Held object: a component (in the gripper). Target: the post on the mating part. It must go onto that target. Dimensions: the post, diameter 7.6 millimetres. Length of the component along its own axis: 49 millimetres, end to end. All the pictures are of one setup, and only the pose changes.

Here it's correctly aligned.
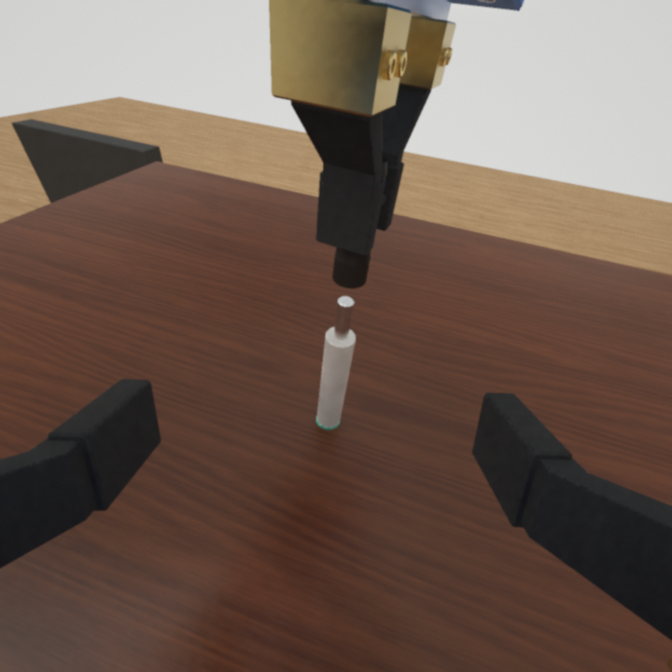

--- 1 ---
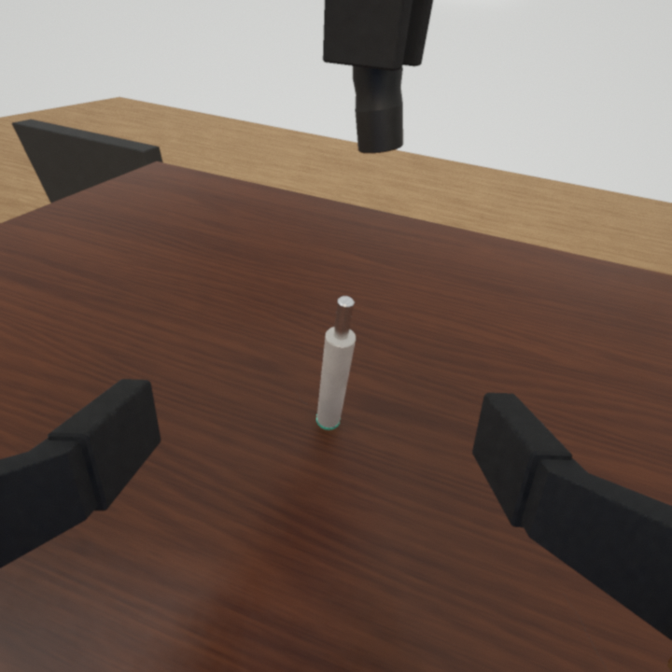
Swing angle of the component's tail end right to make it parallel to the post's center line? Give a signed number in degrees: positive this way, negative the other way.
14
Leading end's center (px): (380, 148)
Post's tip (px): (346, 300)

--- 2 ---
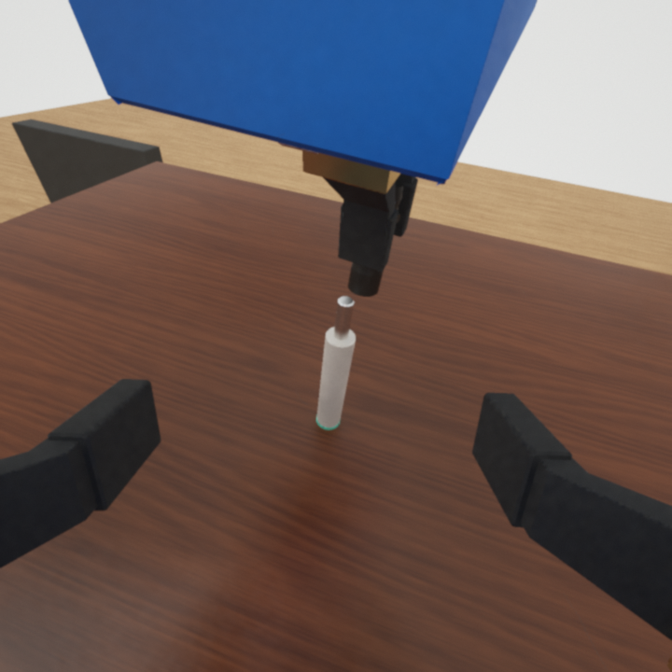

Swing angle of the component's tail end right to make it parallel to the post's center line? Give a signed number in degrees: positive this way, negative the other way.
-2
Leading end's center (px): (362, 288)
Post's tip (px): (346, 300)

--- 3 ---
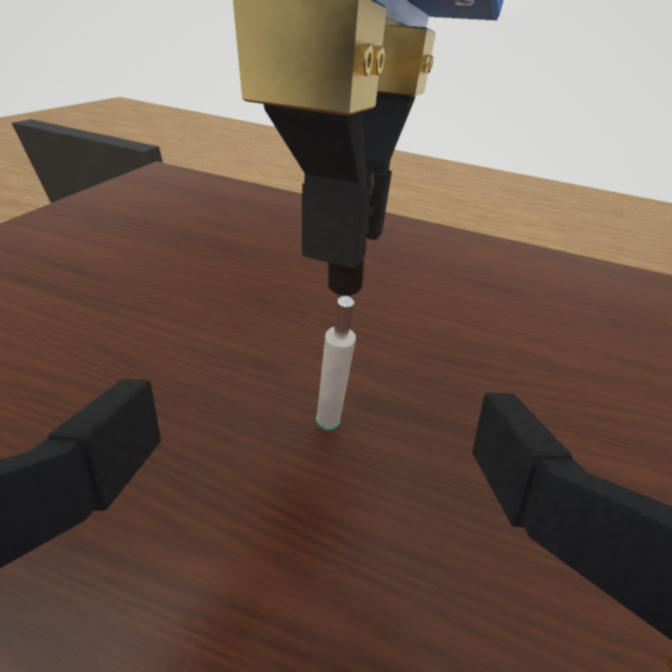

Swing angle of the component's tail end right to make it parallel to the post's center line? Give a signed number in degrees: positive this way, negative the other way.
3
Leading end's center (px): (345, 284)
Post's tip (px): (346, 300)

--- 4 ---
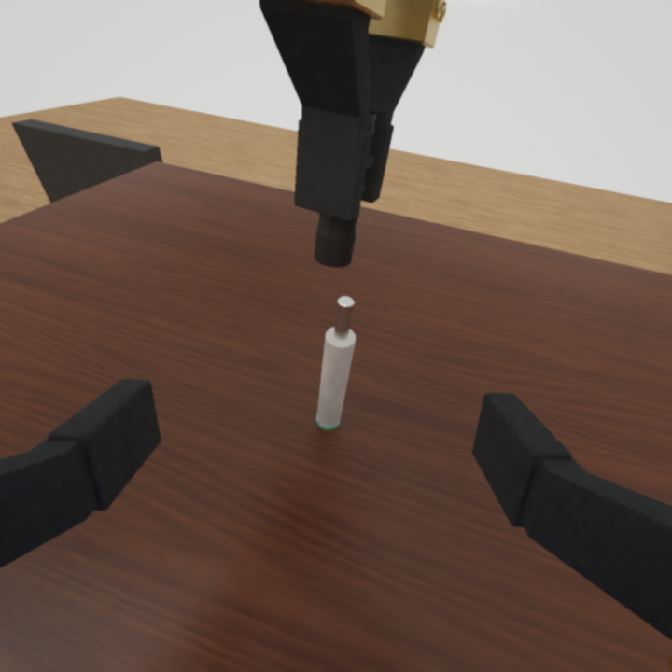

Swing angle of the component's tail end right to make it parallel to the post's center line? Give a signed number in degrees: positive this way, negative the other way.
-2
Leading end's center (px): (332, 258)
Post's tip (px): (346, 300)

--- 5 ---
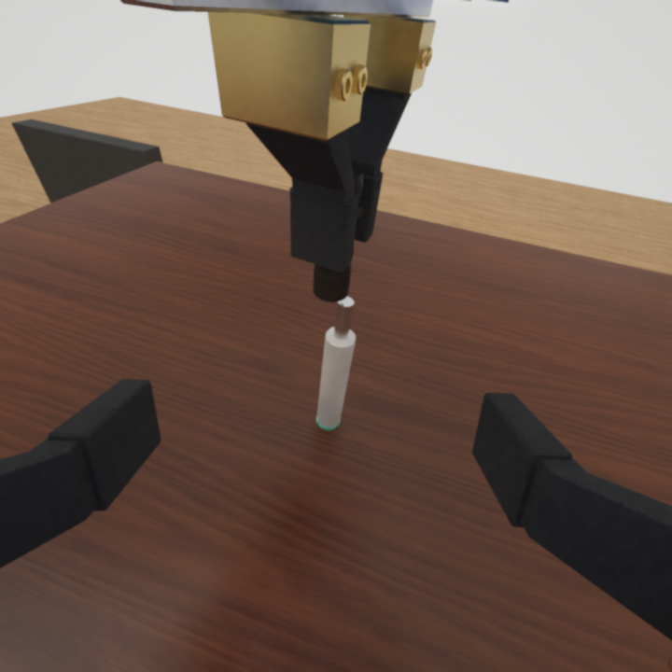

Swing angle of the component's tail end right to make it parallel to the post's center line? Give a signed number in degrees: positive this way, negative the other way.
1
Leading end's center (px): (330, 291)
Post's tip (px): (346, 300)

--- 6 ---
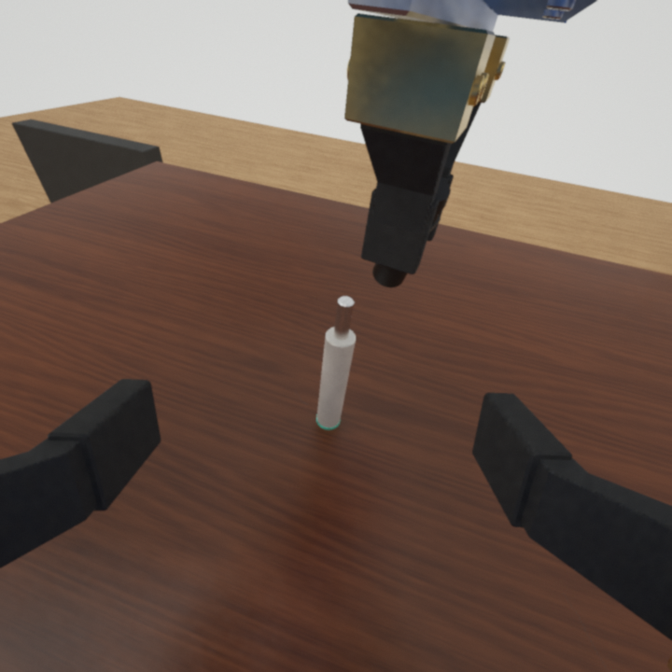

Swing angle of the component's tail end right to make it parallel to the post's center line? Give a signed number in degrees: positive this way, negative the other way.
-6
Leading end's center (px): (388, 274)
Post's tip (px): (346, 300)

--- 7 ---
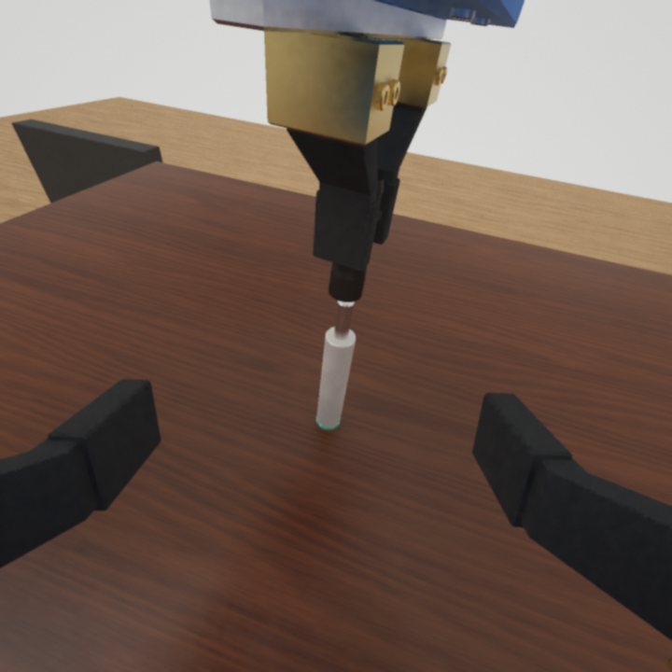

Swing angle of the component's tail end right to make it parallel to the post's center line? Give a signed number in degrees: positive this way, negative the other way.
-1
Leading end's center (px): (345, 292)
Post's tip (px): (346, 300)
